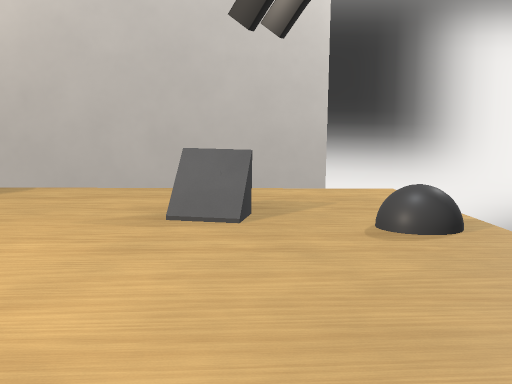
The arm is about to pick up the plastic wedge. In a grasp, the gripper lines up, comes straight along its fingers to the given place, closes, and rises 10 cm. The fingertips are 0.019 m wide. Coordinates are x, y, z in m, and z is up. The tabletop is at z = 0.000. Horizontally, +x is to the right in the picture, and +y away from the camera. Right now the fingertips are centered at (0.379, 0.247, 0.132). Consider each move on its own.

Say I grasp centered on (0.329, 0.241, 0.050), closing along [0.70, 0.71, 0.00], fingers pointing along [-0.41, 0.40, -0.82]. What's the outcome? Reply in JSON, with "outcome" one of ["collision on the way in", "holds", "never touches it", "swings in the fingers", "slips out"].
{"outcome": "slips out"}

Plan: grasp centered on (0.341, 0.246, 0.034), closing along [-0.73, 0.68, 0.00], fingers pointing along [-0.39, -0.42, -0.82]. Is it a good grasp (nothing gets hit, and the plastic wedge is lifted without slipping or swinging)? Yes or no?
No

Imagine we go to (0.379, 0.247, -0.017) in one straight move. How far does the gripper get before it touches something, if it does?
About 0.100 m

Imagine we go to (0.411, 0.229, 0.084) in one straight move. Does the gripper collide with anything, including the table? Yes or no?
No

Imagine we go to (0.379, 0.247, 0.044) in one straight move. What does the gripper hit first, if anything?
Nothing
